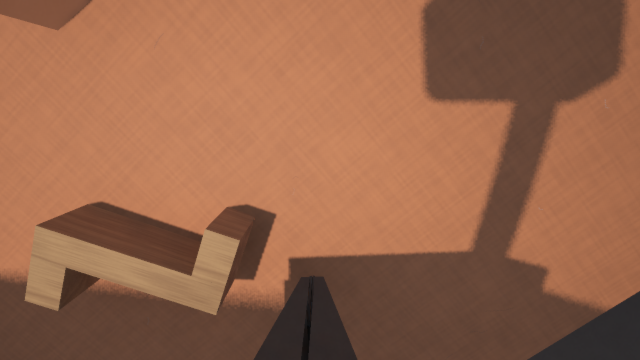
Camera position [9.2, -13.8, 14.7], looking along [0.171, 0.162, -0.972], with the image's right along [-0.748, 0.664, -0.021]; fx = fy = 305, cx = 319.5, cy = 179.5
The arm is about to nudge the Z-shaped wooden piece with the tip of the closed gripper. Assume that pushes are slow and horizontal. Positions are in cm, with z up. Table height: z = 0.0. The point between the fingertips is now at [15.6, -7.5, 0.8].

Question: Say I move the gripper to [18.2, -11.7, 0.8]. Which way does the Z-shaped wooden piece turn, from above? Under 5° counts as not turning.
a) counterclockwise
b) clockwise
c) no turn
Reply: c

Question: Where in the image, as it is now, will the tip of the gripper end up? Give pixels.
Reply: [219, 260]
